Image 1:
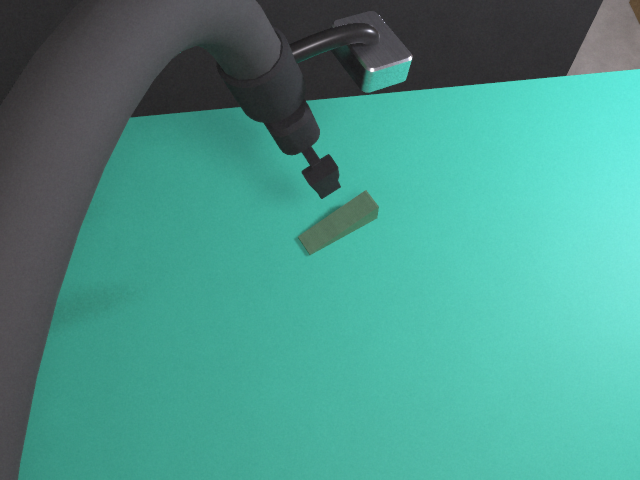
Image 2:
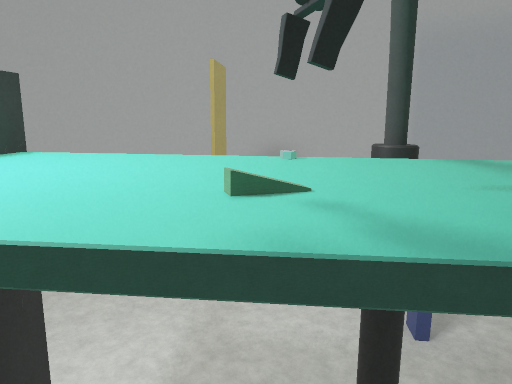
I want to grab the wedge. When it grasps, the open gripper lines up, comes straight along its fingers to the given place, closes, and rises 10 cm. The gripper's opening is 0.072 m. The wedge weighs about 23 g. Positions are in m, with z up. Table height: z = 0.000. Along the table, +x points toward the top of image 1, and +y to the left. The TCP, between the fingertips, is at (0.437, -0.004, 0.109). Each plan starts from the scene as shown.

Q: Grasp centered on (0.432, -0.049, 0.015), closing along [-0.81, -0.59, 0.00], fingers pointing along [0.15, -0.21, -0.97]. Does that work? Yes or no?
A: Yes

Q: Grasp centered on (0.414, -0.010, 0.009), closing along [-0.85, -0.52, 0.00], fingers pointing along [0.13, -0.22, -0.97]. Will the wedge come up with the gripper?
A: No

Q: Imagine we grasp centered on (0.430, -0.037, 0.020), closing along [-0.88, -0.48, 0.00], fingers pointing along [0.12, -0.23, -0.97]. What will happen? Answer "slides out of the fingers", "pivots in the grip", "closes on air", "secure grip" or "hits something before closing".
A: closes on air

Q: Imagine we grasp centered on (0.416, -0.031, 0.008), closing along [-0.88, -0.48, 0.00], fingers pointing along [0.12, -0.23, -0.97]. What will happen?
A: It's held firmly, and lifts cleanly.

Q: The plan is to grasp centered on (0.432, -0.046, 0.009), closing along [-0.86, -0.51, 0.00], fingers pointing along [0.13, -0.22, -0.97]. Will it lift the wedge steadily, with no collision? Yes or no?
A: Yes

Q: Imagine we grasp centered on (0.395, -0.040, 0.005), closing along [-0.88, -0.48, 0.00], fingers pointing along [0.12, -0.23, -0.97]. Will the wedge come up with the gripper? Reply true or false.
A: false
